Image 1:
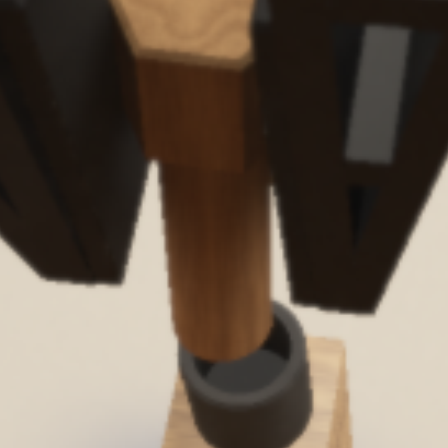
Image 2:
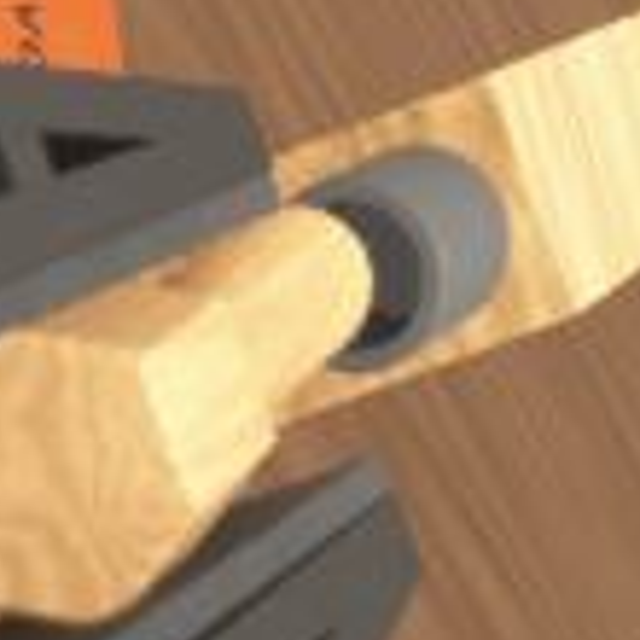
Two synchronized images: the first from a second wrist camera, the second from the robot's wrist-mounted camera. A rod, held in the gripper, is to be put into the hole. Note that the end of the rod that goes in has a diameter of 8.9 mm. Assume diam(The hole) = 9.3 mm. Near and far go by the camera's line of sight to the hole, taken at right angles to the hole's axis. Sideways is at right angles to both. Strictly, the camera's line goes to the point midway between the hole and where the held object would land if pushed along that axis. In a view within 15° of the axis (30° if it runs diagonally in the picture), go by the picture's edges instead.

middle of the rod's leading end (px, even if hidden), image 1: x=222, y=324
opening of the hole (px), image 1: x=241, y=348
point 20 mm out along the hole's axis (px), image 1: x=220, y=244
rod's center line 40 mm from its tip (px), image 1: x=207, y=20
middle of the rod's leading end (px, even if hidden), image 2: x=300, y=279
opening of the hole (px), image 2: x=351, y=275
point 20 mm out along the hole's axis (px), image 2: x=216, y=349
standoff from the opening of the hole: 5.9 mm
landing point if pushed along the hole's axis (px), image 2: x=337, y=260
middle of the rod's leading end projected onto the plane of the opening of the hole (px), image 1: x=228, y=352
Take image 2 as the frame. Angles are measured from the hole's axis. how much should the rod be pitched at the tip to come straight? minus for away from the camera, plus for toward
+6°
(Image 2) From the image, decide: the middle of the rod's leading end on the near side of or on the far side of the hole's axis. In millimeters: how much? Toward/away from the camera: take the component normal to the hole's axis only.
far side, 0.4 mm
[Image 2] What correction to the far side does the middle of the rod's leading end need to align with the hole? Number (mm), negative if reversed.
-0.4
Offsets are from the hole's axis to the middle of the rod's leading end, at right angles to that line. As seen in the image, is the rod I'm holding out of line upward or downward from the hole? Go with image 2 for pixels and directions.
upward
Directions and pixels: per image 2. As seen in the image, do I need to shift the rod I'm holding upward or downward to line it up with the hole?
downward
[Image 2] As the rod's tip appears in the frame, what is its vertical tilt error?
Tip tilted up
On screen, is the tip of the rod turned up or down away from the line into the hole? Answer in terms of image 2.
up
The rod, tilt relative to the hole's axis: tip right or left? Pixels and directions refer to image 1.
left
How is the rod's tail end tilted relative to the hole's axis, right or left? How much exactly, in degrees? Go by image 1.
right, 5 deg
